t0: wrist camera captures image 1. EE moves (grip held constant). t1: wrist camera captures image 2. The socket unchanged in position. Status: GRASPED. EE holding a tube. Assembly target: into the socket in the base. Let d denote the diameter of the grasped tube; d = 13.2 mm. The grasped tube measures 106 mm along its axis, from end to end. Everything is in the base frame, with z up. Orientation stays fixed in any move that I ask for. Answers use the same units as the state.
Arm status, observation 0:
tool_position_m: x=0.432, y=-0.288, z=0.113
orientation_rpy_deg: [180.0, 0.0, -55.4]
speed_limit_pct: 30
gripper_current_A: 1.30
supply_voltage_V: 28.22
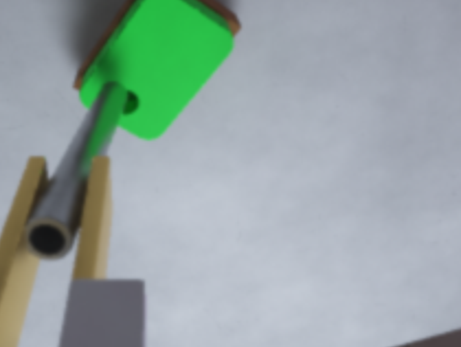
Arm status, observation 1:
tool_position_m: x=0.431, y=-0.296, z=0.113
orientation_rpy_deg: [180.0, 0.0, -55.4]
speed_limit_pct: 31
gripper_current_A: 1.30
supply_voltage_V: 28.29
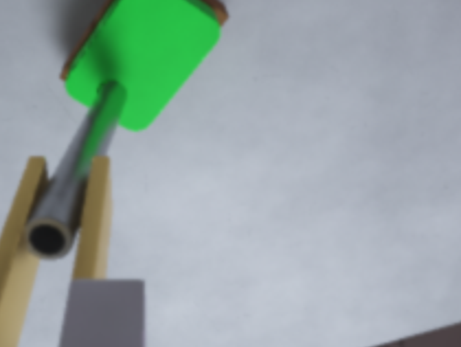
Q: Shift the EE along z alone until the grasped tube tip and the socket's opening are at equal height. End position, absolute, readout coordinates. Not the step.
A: x=0.431, y=-0.296, z=0.107
